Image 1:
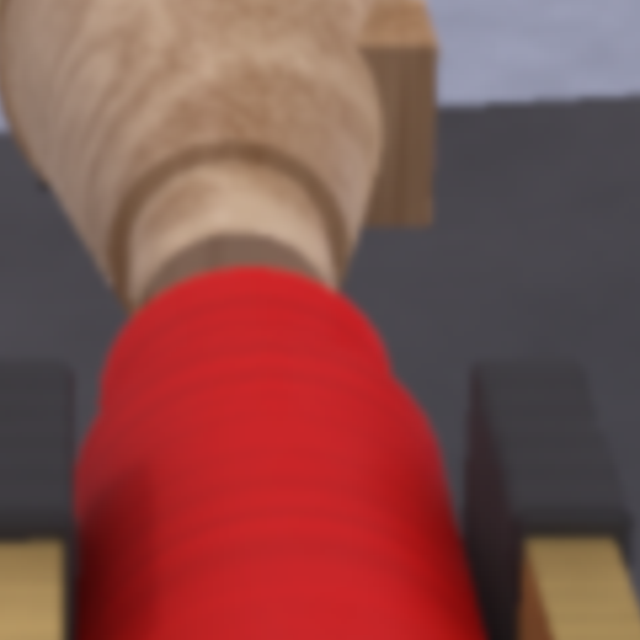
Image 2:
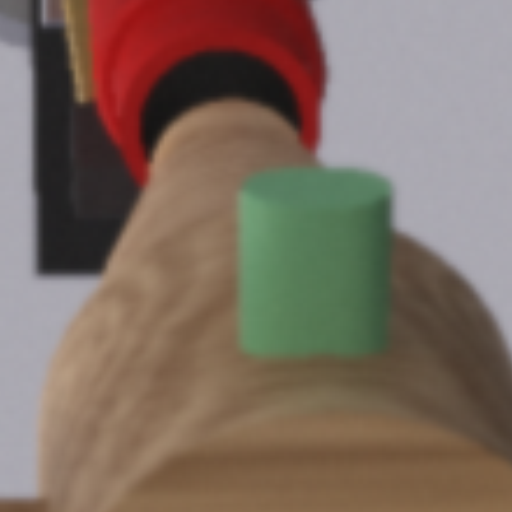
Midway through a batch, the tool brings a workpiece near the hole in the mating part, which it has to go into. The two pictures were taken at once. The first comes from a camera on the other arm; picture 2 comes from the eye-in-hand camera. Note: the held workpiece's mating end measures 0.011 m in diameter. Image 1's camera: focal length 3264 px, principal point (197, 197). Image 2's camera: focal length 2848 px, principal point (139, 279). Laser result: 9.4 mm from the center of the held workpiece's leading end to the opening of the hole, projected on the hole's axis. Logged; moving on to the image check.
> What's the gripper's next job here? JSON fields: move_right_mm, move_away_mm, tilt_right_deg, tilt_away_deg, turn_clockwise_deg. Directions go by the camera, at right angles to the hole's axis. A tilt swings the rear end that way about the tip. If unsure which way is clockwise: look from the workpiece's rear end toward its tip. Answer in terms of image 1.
{"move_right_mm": 0.0, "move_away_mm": 0.0, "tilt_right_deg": 0, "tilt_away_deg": 0, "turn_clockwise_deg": 0}
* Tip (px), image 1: (236, 321)
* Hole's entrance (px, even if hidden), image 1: (246, 400)
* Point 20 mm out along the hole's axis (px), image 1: (226, 240)
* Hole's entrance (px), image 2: (220, 126)
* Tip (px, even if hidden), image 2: (229, 172)
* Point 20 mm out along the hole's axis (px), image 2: (240, 229)
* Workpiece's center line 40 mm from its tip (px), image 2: (278, 424)
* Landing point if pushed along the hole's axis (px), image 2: (220, 126)
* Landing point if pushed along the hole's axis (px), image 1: (246, 400)
